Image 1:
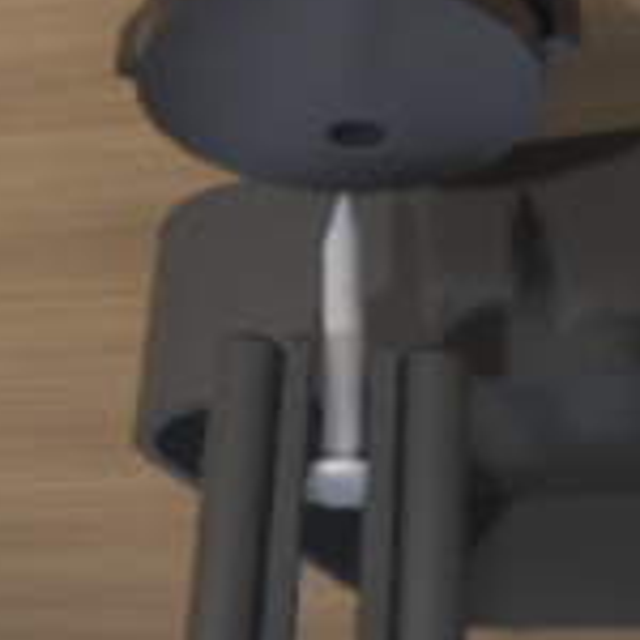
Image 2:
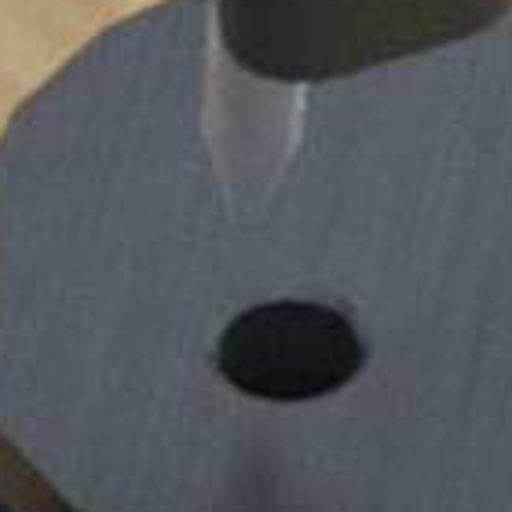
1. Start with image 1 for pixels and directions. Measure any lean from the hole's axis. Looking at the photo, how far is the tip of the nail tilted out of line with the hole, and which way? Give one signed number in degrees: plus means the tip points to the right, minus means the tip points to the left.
-2°

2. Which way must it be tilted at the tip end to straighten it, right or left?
right

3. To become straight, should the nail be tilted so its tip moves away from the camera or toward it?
It should be tilted so its tip moves toward the camera.

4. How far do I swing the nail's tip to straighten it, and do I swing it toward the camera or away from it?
4°, toward the camera

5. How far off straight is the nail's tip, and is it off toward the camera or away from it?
4°, away from the camera

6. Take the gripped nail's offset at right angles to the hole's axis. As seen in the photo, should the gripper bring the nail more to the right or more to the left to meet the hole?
It should bring it more to the right.

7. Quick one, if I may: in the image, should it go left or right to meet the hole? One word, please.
right

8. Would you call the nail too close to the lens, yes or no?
No

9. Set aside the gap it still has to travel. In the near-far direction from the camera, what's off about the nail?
It's too far from the camera.
